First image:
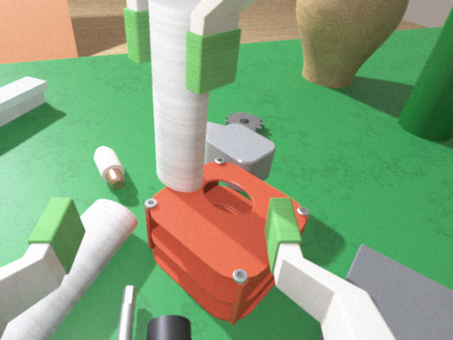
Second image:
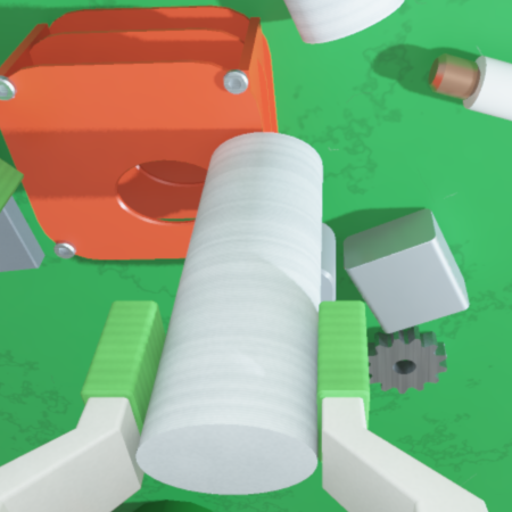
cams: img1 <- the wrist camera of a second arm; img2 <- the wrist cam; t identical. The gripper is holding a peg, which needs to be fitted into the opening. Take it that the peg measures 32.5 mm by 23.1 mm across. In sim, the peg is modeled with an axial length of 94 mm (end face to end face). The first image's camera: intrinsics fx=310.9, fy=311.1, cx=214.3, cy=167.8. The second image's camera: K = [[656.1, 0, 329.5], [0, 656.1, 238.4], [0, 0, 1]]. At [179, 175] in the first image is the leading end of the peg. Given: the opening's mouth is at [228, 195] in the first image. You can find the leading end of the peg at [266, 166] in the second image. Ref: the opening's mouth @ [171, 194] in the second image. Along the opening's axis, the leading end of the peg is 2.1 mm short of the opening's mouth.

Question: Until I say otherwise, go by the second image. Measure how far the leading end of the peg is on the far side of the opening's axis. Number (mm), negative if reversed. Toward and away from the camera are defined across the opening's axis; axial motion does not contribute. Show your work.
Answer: The second image: leading end at [266, 166], opening at [171, 194]
The first image: leading end at [179, 175], opening at [228, 195]
Let g be the gap along the axis, d the offset away from the second image's camera, and s the offset to the right in the second image
s ≈ 25.3 mm
In the second image it looks -15.8 mm out along the axis: 0.62 g + 0.78 d - 0.08 s = -15.8
In the first image it looks -30.7 mm across the axis (right is positive): 0.8 d - 0.6 s = -30.7
Solving: g = 2.2 mm, d = -19.4 mm
Answer: -19.4

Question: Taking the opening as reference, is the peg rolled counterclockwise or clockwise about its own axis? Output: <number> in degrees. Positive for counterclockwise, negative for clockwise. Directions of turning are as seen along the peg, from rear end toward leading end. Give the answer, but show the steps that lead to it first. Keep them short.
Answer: Across its leading end, its midline runs from [211, 166] to [321, 167]
Matched to the opening, that would run from [211, 168] to [321, 165]
So it's rolled about 2° clockwise
Answer: -2
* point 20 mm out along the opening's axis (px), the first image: [232, 168]
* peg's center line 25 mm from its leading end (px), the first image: [179, 141]
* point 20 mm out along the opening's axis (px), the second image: [157, 236]
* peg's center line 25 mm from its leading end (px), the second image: [259, 220]
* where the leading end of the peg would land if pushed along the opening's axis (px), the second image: [266, 162]
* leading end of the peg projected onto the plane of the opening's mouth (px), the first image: [179, 178]
